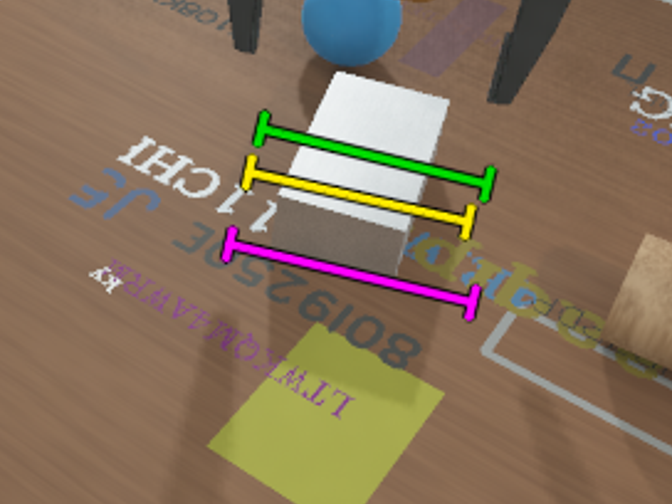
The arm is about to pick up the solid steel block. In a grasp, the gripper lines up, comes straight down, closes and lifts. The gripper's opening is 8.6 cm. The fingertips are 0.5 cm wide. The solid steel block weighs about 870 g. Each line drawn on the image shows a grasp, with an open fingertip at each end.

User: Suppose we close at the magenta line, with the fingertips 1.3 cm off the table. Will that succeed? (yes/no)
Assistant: no
